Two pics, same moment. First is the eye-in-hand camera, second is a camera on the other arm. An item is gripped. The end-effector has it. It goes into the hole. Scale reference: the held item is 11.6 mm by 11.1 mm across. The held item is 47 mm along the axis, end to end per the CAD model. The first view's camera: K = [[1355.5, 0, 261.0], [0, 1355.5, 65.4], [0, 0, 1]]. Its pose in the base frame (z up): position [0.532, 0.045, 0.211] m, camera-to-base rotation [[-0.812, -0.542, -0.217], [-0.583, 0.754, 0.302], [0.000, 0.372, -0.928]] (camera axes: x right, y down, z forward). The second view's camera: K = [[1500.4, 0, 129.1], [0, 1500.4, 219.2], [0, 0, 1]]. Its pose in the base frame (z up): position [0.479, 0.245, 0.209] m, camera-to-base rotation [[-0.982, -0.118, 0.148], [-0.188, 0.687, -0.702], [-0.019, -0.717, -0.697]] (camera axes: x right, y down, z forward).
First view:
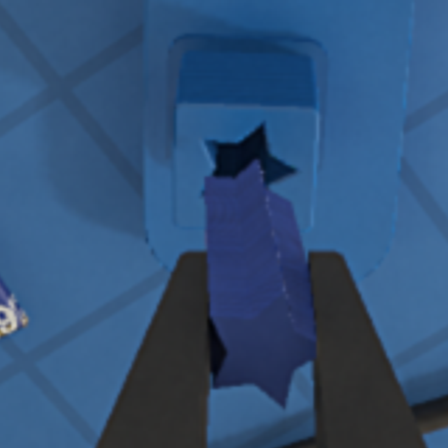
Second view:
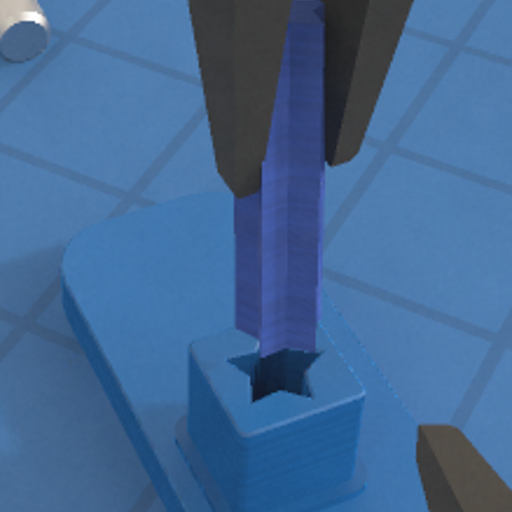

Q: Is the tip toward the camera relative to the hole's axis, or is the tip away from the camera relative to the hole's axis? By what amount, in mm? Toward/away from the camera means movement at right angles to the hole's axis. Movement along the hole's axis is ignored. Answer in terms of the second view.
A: toward, 0.7 mm

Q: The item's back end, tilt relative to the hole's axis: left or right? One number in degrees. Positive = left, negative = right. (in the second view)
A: 3

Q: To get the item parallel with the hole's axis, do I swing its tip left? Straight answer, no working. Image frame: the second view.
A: yes

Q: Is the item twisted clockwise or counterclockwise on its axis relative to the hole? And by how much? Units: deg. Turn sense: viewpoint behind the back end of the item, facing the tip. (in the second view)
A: counterclockwise, 2°

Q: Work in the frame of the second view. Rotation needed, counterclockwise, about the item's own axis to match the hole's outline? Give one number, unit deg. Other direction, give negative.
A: -2

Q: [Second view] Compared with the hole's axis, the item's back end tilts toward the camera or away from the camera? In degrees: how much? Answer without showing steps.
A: away, 11°

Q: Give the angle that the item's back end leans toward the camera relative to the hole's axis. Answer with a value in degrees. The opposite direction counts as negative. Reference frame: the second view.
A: -11
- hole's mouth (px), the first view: (244, 170)
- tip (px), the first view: (243, 202)
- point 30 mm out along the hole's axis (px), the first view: (241, 289)
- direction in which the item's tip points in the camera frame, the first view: [-0.05, -0.19, 0.98]
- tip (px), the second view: (280, 332)
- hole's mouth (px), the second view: (275, 366)
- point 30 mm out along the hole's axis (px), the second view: (287, 208)
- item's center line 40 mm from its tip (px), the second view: (283, 64)
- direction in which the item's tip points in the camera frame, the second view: [0.05, 0.84, 0.55]
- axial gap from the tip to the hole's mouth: 7.9 mm
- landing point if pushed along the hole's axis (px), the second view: (278, 370)
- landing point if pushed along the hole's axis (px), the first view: (244, 175)
